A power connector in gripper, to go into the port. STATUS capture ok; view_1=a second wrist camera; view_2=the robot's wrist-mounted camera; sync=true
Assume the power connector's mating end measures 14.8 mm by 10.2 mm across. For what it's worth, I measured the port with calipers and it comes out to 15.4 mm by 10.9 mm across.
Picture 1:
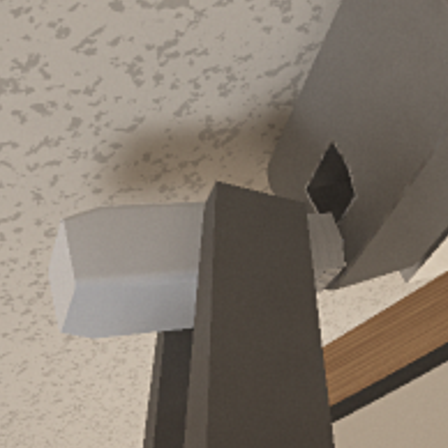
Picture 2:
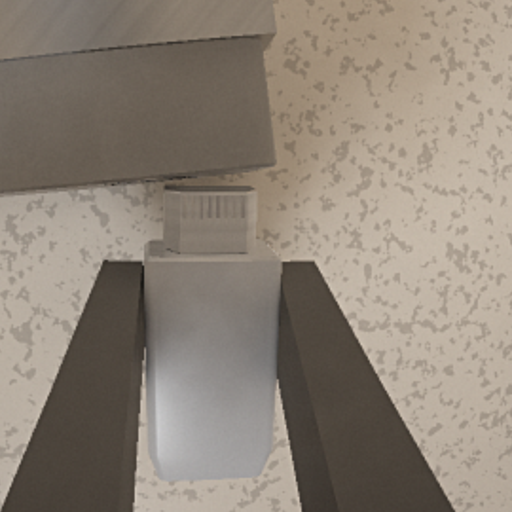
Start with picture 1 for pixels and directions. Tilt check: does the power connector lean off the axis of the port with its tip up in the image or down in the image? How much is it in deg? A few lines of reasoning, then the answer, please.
Tip at [324, 256]
50 mm back along its center line: [60, 277]
If it were straight, that would be at [66, 325]
The difference has a component of 48.3 px up in the image
At about 6.12 px/mm, that's 48.3 / 6.12 = 7.9 mm
Its back end leans asin(7.9 / 50) = 9° that way, so its tip points down in the image
Answer: 9° down

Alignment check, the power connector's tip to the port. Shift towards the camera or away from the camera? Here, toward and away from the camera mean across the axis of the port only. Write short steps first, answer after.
Picture 1: tip at [324, 256], port at [331, 189]
Picture 2: tip at [210, 188], port at [151, 180]
Let g be the gap along the axis, d the offset away from picture 1's camera, and s the offset downward in picture 1
s ≈ 12.0 mm
In picture 1 it looks 4.1 mm out along the axis: 0.85 g + 0.52 d - 0.03 s = 4.1
In picture 2 it looks 9.2 mm across the axis (right is positive): 0.9 d + 0.43 s = 9.2
Solving: g = 2.5 mm, d = 4.5 mm
Answer: Towards

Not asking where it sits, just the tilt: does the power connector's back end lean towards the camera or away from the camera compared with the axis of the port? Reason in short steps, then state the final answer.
If it were straight, the power connector would be seen about 60° from end-on
It's seen about 58° from end-on
Its back end leans 60 - 58 = 2° towards the camera, so its tip points away from the camera
Answer: Towards
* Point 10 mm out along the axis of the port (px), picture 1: [284, 199]
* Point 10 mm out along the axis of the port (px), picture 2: [158, 237]
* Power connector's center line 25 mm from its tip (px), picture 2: [208, 336]
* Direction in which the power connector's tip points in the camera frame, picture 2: [0.01, -1.00, 0.01]
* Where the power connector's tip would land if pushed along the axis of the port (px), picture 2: [208, 173]
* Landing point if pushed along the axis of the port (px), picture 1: [335, 253]

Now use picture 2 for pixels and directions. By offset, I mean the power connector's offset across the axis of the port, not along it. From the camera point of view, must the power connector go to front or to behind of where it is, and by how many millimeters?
To behind, 8.5 mm

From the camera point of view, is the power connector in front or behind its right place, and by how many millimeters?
In front, 8.5 mm

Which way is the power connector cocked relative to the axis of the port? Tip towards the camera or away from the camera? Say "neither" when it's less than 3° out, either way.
Towards

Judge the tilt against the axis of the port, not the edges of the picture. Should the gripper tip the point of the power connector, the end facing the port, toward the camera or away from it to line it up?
Away from it
